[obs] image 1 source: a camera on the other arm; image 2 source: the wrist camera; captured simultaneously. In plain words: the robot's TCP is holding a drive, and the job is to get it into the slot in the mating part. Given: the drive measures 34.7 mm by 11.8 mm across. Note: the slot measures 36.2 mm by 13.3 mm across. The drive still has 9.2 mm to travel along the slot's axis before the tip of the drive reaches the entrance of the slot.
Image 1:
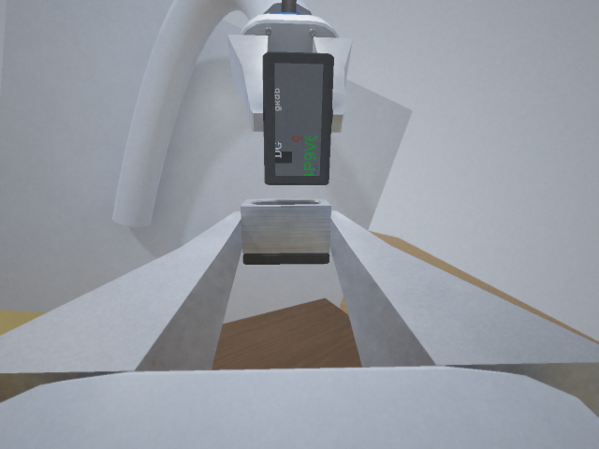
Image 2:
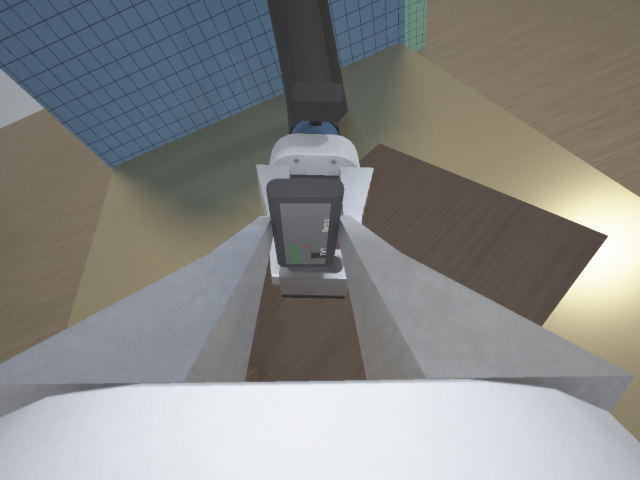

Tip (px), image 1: [296, 184]
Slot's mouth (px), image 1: [286, 202]
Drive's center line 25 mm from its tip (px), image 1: [297, 136]
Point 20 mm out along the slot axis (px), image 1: [285, 164]
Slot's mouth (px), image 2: [314, 263]
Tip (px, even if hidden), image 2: [305, 259]
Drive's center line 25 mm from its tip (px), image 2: [305, 235]
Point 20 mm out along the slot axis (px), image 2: [315, 245]
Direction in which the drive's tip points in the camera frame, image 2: [-0.01, 0.60, 0.80]
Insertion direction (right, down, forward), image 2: [-0.02, 0.60, 0.80]
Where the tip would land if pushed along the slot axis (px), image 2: [305, 267]
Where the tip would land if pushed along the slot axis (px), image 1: [296, 201]

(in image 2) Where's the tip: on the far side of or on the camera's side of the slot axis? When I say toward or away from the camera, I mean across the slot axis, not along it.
Camera's side

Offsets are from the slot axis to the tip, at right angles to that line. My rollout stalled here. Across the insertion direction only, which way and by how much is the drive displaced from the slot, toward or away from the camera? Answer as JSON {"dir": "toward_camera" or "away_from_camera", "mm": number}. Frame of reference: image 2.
{"dir": "toward_camera", "mm": 3}

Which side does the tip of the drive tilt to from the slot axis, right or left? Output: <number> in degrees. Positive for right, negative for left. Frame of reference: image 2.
1

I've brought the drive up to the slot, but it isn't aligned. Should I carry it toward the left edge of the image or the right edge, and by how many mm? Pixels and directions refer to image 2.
The right edge, 6 mm

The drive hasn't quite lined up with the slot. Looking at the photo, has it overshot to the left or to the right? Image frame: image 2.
It has overshot to the left.

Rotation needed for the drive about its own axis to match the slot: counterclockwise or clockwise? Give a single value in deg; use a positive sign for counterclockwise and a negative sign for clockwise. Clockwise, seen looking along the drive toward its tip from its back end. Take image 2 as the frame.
-2
